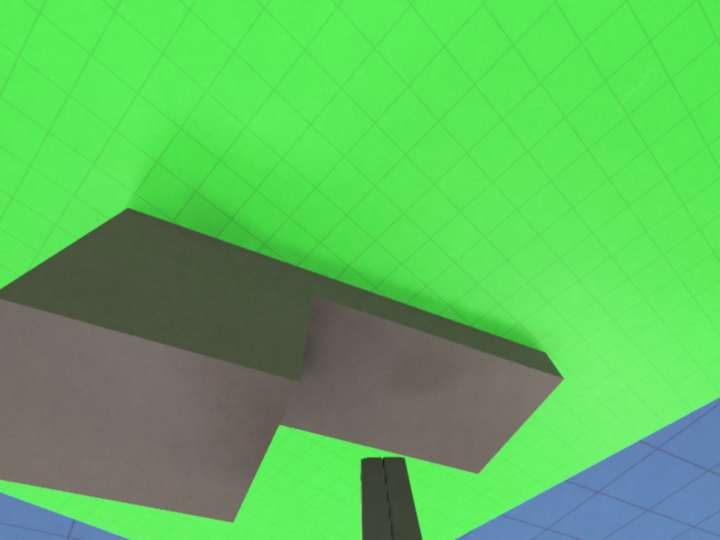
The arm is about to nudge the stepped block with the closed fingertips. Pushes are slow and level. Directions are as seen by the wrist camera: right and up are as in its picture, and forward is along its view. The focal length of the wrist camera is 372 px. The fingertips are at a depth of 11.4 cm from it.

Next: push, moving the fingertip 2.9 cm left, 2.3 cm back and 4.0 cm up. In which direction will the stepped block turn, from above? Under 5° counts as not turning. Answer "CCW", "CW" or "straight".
CCW

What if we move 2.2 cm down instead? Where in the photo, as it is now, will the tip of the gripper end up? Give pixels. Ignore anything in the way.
(382, 538)

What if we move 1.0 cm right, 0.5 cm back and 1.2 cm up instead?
(417, 434)

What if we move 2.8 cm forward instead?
(378, 426)
